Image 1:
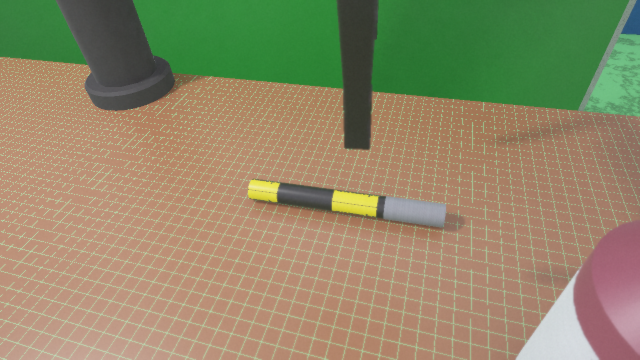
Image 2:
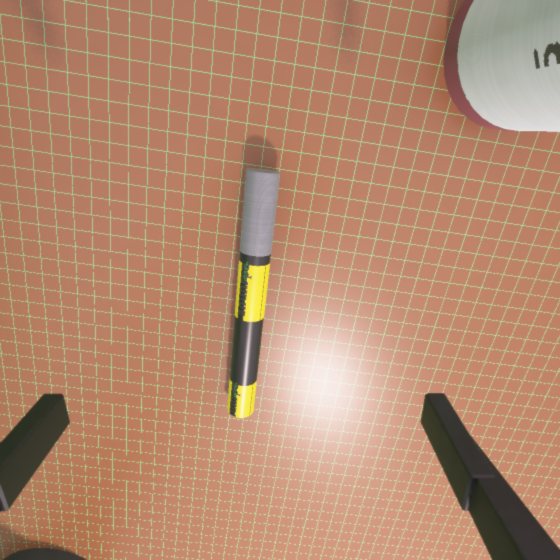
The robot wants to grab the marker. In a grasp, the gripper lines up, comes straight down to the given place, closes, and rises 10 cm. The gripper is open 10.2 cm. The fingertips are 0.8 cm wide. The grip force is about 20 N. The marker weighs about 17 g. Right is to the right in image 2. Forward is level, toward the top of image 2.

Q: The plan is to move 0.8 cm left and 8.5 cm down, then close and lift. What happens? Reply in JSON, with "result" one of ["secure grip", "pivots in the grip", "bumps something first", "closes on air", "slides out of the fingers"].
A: {"result": "closes on air"}

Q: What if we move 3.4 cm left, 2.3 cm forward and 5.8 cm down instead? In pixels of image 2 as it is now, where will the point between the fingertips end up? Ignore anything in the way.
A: [170, 265]

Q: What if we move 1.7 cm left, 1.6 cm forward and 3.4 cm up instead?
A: [136, 460]

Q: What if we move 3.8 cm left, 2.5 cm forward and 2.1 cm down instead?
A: [127, 298]

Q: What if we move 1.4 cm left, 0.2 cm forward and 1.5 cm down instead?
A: [205, 371]

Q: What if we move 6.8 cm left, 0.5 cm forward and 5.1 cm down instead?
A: [88, 313]

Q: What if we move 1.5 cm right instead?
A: [295, 407]

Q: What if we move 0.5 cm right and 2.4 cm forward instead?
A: [260, 335]

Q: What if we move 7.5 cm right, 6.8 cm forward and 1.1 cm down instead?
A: [539, 157]
